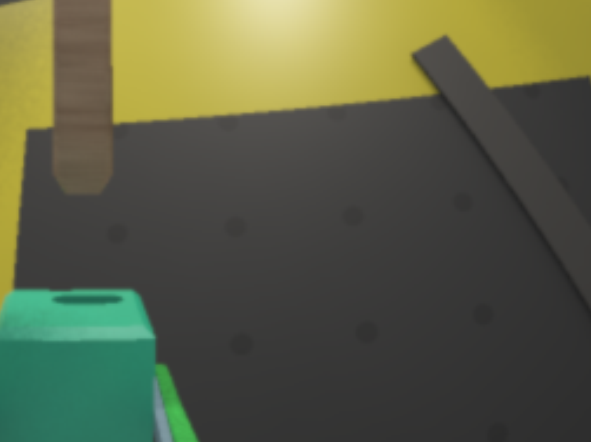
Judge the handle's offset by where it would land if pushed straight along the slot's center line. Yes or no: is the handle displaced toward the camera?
No

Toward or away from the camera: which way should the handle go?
Toward the camera

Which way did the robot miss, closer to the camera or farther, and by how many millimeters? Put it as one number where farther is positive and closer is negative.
+11.9 mm

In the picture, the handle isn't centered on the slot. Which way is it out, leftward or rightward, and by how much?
Leftward, 0.9 mm
